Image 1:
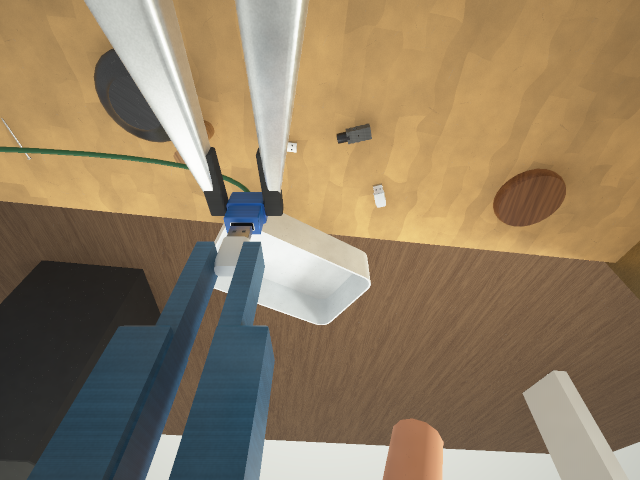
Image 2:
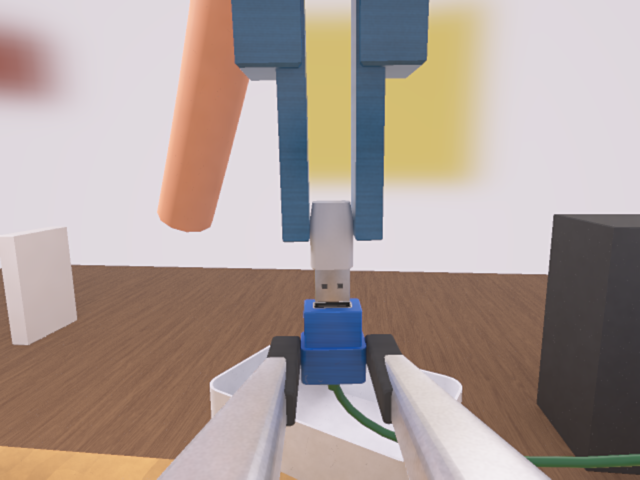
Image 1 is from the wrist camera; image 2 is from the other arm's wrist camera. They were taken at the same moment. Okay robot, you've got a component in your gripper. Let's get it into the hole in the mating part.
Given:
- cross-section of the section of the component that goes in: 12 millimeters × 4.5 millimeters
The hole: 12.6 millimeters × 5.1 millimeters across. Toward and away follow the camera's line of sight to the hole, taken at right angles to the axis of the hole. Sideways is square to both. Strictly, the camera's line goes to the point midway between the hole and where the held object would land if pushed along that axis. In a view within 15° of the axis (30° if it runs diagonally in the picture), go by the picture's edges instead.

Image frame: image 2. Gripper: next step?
It's lined up and straight, so push it straight in.
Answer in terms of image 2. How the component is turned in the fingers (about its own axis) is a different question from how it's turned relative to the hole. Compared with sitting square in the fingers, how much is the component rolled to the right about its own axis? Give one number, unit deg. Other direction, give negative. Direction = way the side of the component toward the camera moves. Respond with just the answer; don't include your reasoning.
0
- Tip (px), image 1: [241, 228]
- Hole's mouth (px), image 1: [242, 226]
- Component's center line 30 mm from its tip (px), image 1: [229, 265]
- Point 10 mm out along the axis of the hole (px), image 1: [238, 237]
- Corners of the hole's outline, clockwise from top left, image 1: [230, 223], [252, 223], [254, 230], [232, 230]
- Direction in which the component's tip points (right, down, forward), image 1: [0.00, -0.64, 0.77]
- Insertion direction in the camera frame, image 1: [0.00, -0.64, 0.77]
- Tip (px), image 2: [332, 299]
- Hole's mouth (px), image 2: [332, 304]
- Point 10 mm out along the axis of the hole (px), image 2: [331, 277]
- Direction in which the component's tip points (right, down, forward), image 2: [0.02, 0.98, 0.21]
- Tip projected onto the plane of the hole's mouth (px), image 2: [332, 304]
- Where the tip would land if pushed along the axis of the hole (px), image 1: [242, 226]
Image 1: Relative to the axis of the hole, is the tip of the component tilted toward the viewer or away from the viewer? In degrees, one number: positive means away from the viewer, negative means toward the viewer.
0
